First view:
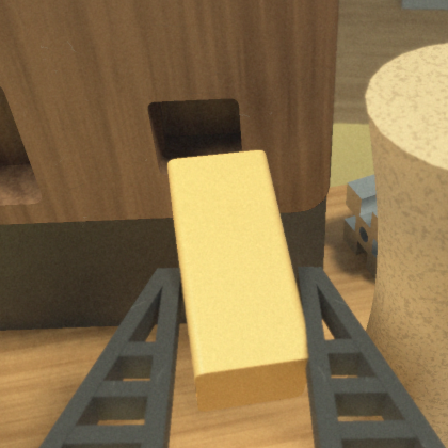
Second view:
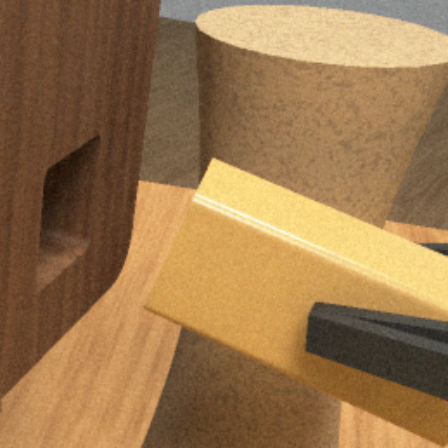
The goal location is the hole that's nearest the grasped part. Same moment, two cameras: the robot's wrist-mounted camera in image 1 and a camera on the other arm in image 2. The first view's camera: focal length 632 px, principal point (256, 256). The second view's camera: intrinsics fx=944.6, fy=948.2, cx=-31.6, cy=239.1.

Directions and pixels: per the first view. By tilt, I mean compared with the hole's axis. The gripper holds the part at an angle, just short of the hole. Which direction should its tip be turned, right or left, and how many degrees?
Right, 11 degrees
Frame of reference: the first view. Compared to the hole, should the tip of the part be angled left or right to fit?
Right.
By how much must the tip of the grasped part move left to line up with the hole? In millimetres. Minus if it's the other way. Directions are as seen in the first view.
5.1
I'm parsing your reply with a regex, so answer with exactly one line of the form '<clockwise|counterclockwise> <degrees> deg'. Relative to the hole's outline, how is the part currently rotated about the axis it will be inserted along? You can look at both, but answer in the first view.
clockwise 4 deg
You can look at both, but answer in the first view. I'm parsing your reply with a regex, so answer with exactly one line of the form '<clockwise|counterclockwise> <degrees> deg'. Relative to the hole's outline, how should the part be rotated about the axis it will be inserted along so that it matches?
counterclockwise 4 deg
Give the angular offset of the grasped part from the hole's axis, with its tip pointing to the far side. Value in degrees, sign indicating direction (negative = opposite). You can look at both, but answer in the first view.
-13
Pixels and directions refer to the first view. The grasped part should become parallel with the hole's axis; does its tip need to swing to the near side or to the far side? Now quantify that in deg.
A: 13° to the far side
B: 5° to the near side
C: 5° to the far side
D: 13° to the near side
A
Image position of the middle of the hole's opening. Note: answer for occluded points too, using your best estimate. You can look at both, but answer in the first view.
(197, 138)
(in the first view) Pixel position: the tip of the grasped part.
(217, 185)
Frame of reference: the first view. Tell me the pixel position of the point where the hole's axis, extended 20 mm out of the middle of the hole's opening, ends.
(192, 193)
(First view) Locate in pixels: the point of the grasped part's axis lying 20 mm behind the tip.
(231, 264)
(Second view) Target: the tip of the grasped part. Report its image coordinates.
(178, 231)
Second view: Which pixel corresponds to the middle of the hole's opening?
(69, 211)
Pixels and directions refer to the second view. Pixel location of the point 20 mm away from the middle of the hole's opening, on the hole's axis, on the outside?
(192, 244)
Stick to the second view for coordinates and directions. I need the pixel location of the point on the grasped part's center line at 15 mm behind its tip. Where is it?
(271, 272)
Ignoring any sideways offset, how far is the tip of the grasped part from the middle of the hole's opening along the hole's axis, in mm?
16.3 mm
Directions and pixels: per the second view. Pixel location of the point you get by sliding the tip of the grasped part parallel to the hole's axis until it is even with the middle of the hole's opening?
(82, 206)
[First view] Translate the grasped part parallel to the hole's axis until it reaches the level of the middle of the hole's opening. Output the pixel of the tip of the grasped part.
(219, 141)
